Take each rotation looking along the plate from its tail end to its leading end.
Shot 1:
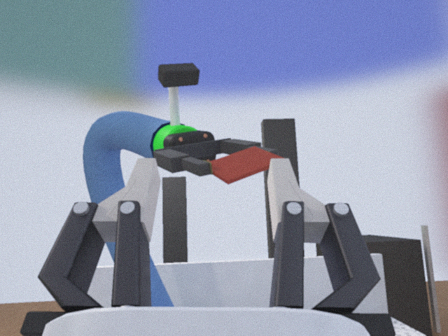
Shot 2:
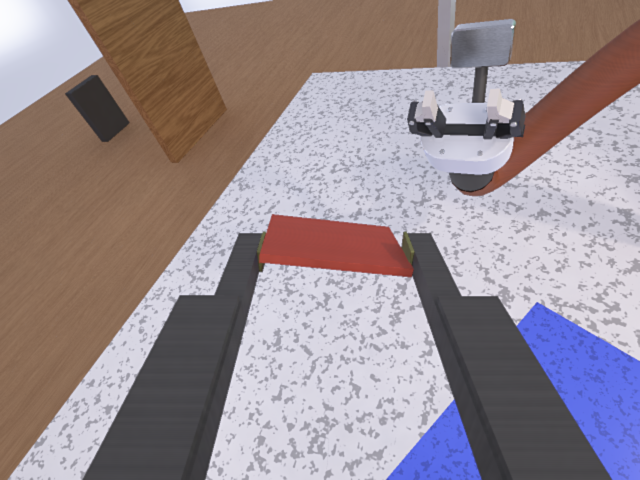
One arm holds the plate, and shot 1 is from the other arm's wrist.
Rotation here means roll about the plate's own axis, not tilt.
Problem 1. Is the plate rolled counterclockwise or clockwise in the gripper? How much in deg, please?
clockwise, 7°
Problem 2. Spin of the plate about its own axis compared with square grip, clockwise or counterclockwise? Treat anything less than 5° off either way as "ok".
clockwise
